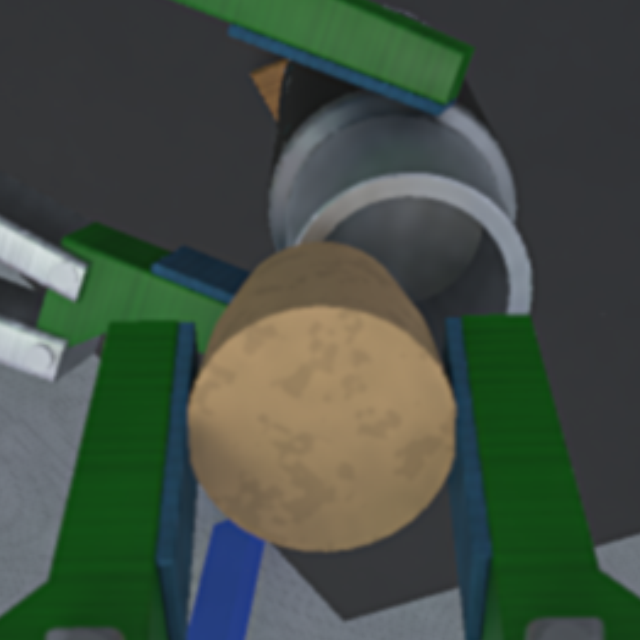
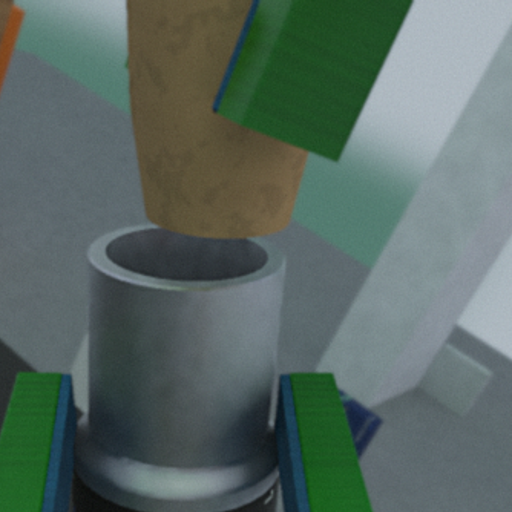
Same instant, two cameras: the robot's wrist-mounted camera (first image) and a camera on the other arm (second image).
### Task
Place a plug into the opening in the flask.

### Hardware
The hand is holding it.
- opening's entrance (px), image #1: (408, 294)
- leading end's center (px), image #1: (320, 323)
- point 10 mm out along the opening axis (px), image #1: (413, 320)
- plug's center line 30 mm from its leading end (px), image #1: (321, 423)
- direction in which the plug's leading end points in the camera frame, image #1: [-0.02, -0.35, 0.94]
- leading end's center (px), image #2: (217, 215)
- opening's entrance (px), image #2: (186, 252)
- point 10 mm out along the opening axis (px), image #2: (189, 195)
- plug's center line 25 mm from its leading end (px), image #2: (228, 46)
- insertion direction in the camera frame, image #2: [-0.04, 0.89, 0.45]
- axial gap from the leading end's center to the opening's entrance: 10 mm
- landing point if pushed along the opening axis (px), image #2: (213, 276)
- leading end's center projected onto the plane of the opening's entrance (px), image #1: (320, 295)

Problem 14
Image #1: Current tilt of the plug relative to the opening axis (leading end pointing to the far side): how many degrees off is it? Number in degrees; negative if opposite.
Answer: 0

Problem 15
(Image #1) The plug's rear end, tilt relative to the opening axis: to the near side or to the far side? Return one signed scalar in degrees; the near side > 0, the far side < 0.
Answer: 0
